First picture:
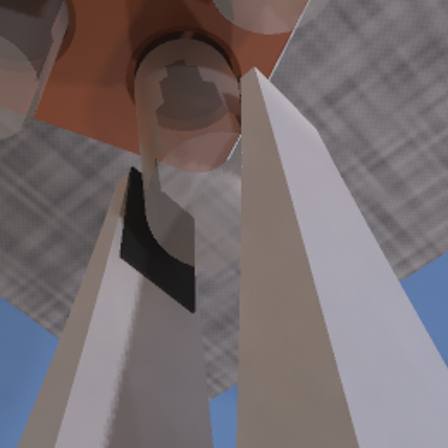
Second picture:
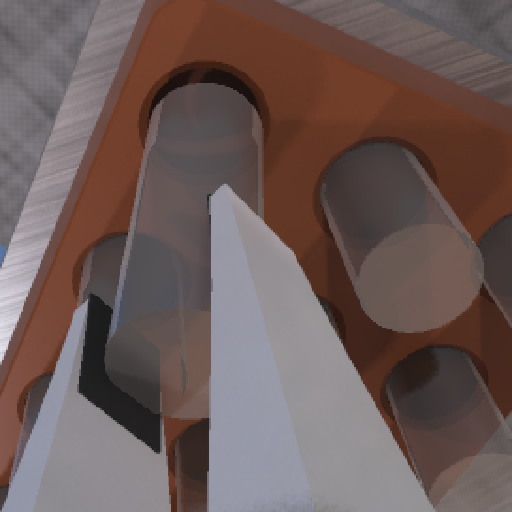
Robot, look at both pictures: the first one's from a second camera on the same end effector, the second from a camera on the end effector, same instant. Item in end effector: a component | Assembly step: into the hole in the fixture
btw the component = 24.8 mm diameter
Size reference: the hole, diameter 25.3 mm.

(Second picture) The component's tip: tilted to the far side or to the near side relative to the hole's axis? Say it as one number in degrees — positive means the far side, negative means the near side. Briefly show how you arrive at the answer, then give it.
Tip at (205, 131)
50 mm back along its center line: (191, 281)
If it were straight, that would be at (221, 239)
The difference has a component of 39.5 px to the far side
At about 5.11 px/mm, that's 39.5 / 5.11 = 7.7 mm
Its tail end leans asin(7.7 / 50) = 9° that way, so its tip points to the near side
So: -9

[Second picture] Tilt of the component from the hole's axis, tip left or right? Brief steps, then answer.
Tip at (205, 131)
50 mm back along its center line: (191, 281)
If it were straight, that would be at (221, 239)
The difference has a component of 35.4 px left
At about 5.88 px/mm, that's 35.4 / 5.88 = 6.0 mm
Its tail end leans asin(6.0 / 50) = 7° that way, so its tip points right
So: right
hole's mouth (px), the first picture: (183, 80)
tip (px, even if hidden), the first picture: (183, 86)
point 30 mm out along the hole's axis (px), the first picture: (183, 139)
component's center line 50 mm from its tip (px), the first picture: (206, 158)
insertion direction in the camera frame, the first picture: [-0.04, -0.51, 0.86]
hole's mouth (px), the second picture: (204, 126)
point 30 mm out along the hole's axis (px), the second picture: (212, 181)
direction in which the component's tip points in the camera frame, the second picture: [0.06, -0.65, 0.76]
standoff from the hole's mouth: 3.6 mm
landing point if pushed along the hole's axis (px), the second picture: (204, 126)
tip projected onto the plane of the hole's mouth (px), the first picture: (183, 80)

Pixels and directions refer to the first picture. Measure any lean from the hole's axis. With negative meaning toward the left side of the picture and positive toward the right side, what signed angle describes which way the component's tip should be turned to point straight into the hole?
+5°
